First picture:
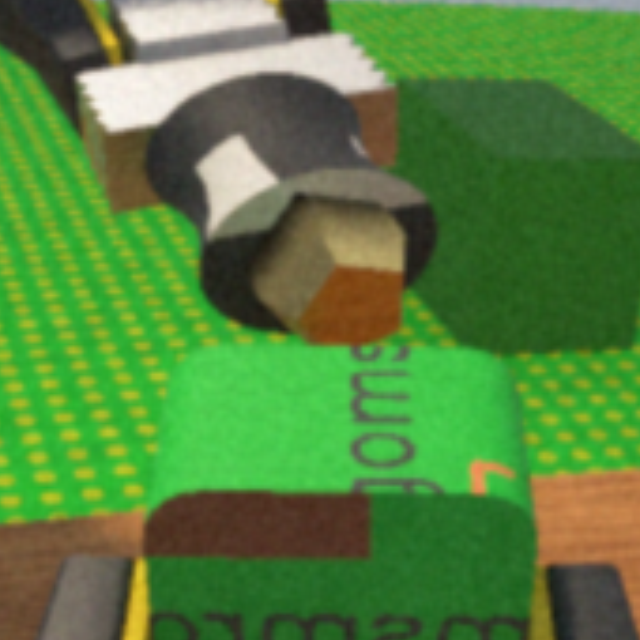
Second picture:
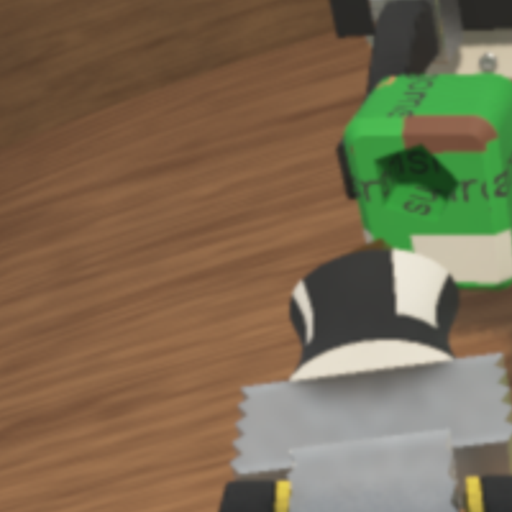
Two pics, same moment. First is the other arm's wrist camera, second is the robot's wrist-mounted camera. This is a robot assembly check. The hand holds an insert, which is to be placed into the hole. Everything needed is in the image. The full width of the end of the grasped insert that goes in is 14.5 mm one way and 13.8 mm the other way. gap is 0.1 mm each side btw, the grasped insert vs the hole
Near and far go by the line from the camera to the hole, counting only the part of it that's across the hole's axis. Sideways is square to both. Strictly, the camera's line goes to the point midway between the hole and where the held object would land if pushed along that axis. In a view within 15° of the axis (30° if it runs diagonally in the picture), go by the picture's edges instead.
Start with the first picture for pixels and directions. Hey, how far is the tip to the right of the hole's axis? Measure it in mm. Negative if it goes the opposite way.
-0.2
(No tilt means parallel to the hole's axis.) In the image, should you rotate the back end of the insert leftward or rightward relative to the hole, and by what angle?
Rightward, 19°
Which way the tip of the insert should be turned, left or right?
It should be turned to the left.
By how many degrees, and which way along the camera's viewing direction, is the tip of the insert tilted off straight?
2° away from the camera
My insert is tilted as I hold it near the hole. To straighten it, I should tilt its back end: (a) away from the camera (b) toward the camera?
a
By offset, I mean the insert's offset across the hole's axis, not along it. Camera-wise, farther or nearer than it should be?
Farther
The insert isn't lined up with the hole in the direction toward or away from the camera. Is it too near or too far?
Too far
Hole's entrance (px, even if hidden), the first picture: [358, 452]
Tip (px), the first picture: [355, 309]
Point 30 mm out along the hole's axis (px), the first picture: [357, 263]
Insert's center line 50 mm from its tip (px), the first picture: [215, 87]
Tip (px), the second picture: [373, 270]
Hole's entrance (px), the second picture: [415, 183]
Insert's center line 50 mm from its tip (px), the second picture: [378, 488]
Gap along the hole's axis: 24.4 mm
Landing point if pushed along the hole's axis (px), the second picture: [417, 192]
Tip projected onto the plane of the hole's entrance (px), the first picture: [355, 469]
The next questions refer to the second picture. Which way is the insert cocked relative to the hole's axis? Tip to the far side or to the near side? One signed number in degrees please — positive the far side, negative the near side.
12
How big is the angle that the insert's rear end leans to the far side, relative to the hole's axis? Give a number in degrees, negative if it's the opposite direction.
-12
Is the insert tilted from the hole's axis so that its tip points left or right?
Left
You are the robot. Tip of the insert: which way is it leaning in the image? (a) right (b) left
b
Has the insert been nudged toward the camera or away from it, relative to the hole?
Away from it
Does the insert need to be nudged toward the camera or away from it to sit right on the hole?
Toward it
